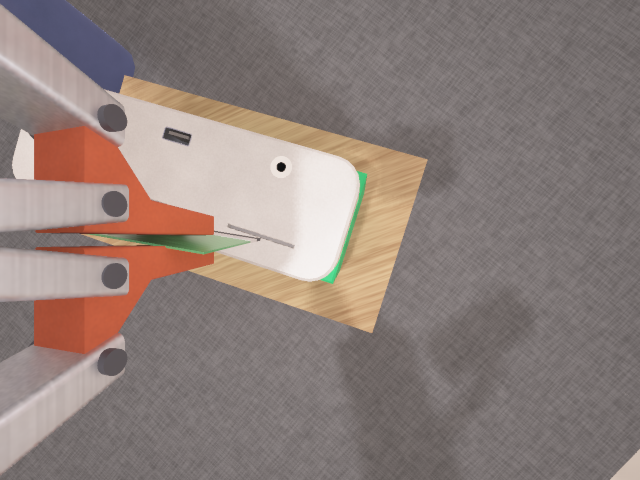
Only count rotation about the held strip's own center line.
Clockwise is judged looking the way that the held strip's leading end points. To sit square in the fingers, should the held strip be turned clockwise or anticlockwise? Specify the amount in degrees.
9° anticlockwise
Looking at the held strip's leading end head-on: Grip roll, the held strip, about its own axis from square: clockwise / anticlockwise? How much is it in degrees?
9° anticlockwise
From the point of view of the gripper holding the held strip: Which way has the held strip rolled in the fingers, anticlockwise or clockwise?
Clockwise
